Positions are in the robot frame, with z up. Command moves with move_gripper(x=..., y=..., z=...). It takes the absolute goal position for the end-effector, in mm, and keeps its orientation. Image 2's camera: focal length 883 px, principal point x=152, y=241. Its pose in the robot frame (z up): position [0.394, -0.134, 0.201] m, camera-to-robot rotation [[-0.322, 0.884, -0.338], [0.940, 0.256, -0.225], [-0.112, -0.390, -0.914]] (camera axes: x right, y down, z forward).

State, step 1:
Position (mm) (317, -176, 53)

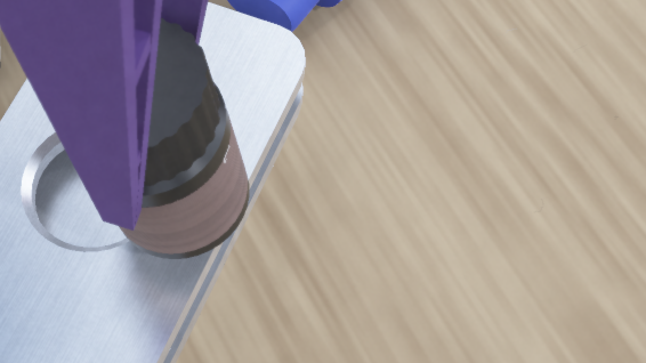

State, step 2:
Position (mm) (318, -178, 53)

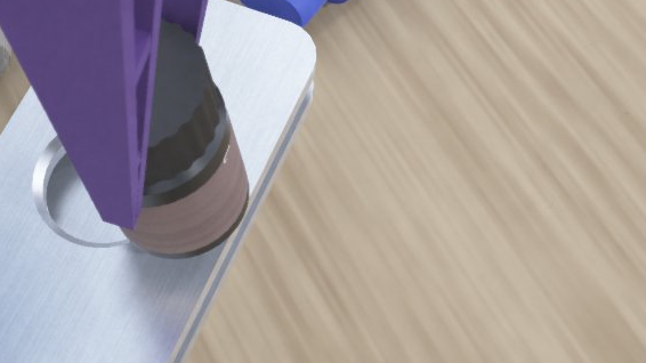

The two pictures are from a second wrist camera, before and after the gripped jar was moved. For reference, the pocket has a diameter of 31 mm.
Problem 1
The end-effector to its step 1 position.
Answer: move_gripper(x=317, y=-176, z=53)
